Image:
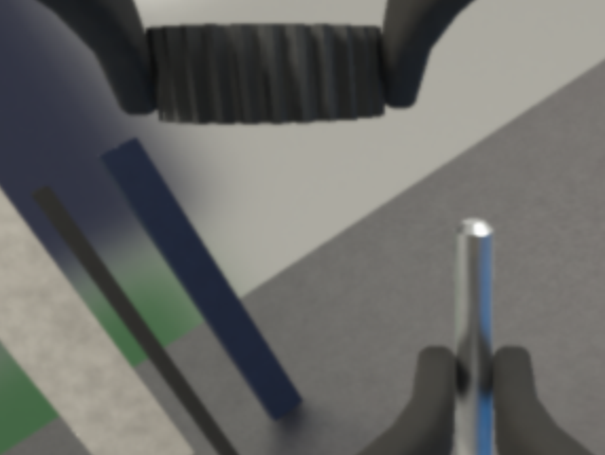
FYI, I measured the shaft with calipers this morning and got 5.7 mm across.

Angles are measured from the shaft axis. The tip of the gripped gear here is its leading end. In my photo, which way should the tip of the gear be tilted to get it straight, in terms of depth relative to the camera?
Away from the camera
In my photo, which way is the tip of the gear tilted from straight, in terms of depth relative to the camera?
Toward the camera
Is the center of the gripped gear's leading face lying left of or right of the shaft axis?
Left
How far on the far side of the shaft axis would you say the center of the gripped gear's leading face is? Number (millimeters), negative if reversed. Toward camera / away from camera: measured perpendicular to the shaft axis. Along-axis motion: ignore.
18.6
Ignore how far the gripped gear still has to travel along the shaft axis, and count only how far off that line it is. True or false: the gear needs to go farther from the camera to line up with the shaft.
False
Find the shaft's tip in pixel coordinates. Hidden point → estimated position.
[473, 221]
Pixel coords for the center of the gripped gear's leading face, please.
[275, 116]
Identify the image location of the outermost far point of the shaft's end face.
[472, 219]
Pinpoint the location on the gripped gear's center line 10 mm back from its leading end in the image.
[268, 45]
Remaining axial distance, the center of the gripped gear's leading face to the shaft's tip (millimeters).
12.5 mm
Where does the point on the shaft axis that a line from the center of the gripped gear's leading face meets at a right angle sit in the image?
[473, 130]
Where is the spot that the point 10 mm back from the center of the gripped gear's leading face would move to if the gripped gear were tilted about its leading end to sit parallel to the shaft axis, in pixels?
[268, 45]
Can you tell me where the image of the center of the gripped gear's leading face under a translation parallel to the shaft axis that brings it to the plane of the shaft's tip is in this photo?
[283, 199]
